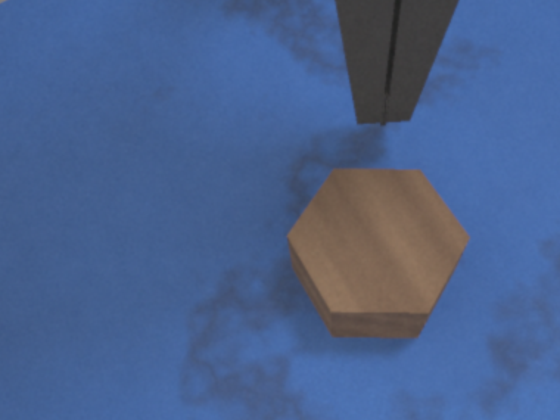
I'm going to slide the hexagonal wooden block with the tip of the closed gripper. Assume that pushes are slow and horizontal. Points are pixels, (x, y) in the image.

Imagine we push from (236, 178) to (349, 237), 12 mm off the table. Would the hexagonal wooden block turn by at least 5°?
No.
